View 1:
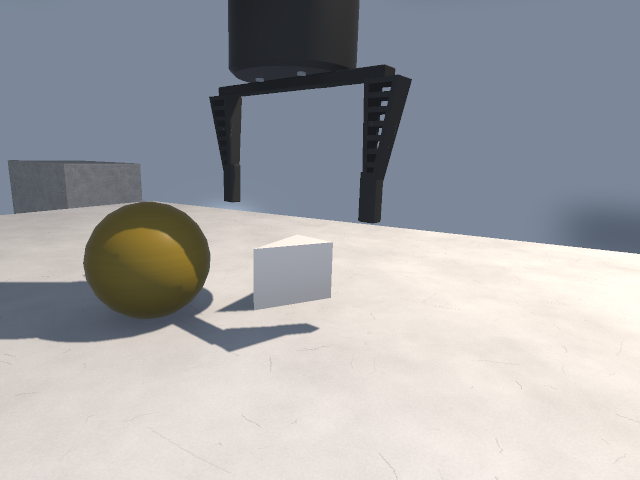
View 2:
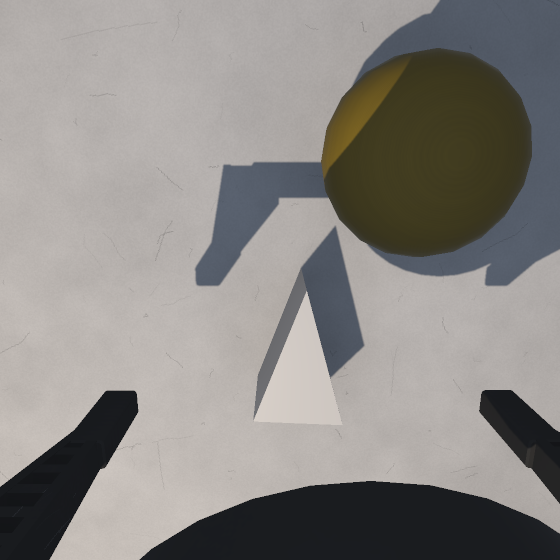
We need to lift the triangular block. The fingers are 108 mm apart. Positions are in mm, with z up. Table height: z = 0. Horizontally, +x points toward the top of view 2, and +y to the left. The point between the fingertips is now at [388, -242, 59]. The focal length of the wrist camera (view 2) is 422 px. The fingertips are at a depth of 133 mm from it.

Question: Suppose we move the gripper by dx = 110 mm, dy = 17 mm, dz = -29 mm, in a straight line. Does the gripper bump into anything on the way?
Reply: Yes.

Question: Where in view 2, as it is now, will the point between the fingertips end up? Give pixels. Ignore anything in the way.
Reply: [254, 46]

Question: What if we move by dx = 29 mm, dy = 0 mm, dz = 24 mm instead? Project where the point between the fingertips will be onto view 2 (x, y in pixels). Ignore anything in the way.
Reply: [318, 344]

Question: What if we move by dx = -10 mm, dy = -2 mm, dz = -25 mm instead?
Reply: [308, 391]

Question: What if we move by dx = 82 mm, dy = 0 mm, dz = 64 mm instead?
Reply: [358, 69]

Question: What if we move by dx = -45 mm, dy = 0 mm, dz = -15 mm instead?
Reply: [304, 488]

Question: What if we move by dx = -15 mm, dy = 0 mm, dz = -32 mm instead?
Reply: [302, 395]

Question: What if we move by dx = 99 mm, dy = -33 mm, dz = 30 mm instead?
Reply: [501, 15]

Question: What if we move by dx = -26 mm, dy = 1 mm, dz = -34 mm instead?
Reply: [298, 414]
